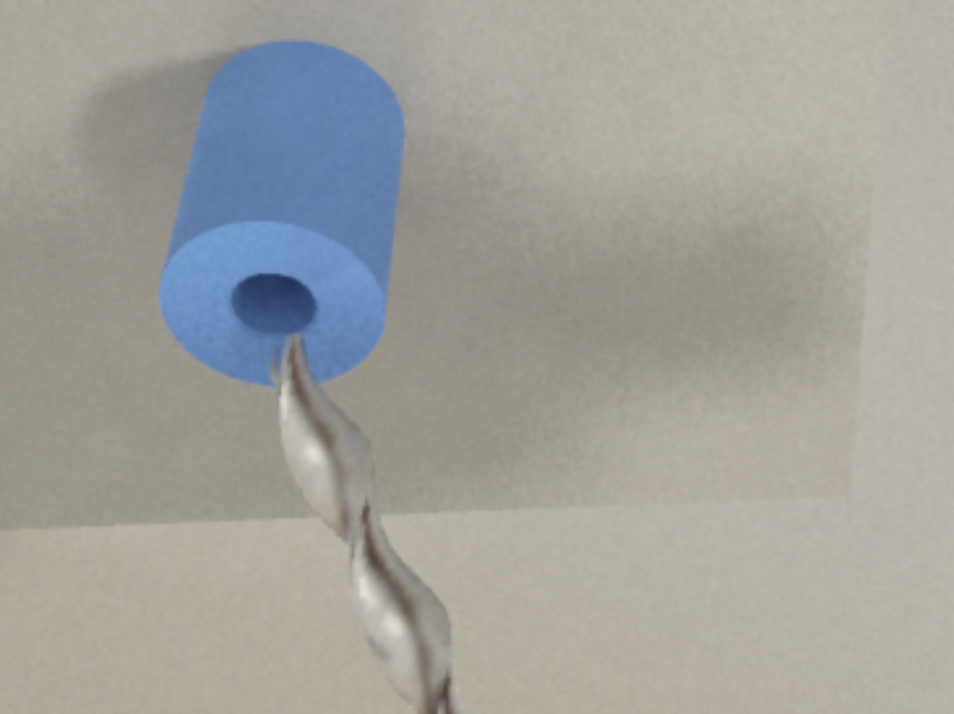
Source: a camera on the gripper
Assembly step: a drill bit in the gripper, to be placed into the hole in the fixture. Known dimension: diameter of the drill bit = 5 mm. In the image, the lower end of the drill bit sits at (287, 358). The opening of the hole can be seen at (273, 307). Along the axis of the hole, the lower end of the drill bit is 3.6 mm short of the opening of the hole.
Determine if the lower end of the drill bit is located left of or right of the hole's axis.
Right

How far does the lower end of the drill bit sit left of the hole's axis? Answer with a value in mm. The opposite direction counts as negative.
-1.3

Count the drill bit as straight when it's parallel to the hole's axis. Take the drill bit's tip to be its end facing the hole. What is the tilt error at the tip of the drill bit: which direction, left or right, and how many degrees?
Left, 26.1°

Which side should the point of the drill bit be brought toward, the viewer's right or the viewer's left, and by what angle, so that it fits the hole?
The viewer's right, 26.1°

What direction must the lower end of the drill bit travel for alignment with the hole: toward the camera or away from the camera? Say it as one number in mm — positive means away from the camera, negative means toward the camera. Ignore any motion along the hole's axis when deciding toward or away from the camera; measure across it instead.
-0.9

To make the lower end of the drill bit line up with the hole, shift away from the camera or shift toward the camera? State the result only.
Toward

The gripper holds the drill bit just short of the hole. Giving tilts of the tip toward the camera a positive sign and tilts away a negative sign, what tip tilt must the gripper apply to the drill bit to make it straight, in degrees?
-8.1°

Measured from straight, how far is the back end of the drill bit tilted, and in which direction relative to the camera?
8.1°, away from the camera

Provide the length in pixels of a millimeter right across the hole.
16.4

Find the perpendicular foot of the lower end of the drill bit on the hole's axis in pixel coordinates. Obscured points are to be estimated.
(266, 345)

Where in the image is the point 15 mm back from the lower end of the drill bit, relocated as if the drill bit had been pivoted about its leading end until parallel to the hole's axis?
(258, 538)

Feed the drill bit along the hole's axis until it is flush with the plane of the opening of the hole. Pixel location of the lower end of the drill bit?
(293, 321)

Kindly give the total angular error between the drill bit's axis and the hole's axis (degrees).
27.2
